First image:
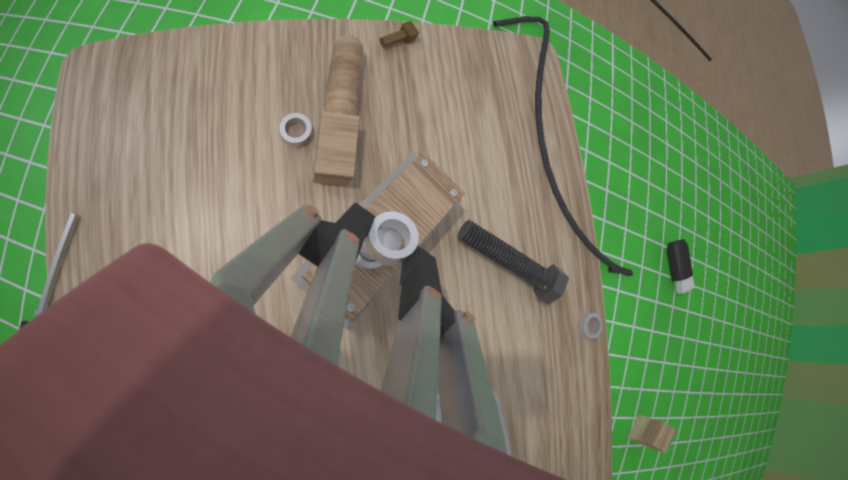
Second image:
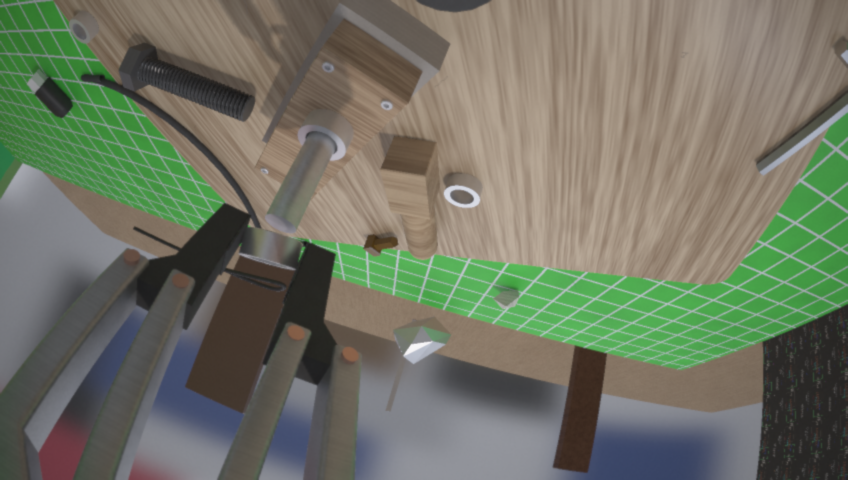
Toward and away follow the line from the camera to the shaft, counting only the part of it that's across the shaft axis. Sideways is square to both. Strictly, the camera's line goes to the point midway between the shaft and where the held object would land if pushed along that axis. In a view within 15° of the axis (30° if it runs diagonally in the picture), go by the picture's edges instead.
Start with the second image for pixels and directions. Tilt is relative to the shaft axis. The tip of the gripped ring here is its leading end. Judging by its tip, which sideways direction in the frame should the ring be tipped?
Right
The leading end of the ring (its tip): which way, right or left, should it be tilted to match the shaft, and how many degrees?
Right, 10°
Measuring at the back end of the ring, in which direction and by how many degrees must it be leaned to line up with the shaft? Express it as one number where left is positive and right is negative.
+10°
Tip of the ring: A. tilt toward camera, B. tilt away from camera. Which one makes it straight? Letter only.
B
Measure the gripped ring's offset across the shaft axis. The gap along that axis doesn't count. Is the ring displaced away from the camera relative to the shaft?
No
